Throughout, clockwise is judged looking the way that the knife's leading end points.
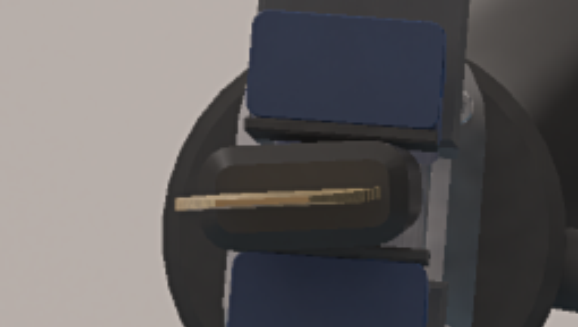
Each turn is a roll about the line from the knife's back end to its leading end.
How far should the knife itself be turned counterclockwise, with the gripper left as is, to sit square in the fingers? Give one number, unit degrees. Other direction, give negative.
7
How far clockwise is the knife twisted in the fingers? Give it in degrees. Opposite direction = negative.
7
